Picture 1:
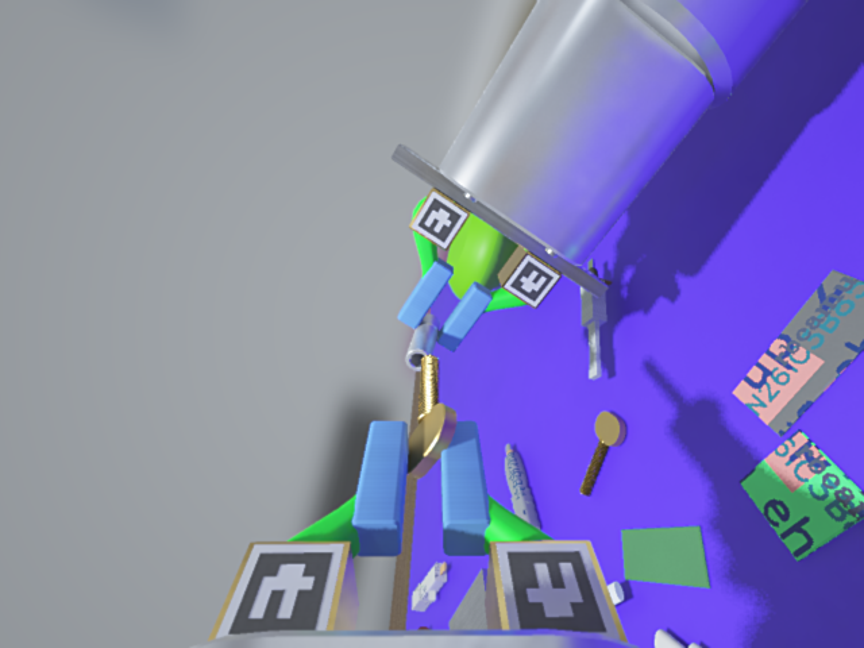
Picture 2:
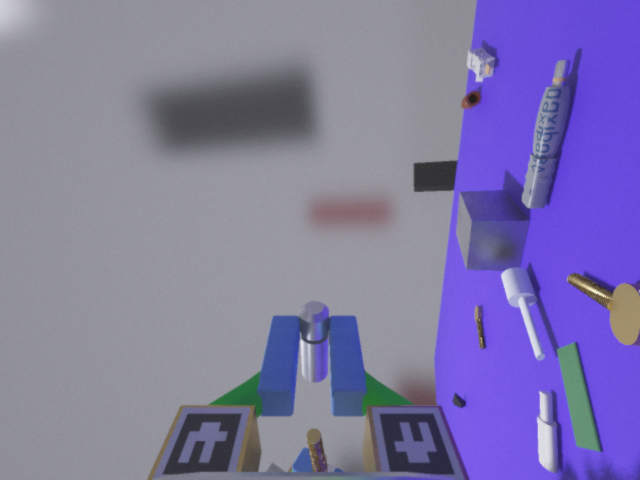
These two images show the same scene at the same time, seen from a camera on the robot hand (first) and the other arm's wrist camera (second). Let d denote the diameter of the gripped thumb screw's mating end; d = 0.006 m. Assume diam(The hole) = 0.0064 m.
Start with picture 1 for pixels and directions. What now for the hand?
Swing the gripped thumb screw's back end 6 degrees left, pivoting on its tip. Move the gripped thumb screw 4 mm left and 13 mm away from the camera. Then guide it straight in.
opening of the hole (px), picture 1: (418, 361)
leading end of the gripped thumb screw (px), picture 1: (430, 361)
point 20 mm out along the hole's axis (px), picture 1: (409, 392)
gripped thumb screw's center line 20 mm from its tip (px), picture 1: (429, 399)
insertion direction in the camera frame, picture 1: [0.12, -0.45, 0.88]
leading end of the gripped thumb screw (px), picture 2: (313, 435)
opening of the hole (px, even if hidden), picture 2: (315, 371)
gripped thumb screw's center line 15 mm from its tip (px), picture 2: (317, 456)
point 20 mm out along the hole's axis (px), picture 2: (315, 400)
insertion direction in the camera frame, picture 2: [0.00, -0.85, -0.53]
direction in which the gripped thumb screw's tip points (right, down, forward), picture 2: [-0.10, -0.87, -0.48]
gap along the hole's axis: 19 mm
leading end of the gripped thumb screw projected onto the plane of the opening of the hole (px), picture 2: (312, 407)
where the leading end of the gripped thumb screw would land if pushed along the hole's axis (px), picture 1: (436, 334)

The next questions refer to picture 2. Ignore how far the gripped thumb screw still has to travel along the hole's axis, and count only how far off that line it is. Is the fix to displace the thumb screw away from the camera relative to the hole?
Yes

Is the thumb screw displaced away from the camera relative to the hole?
No
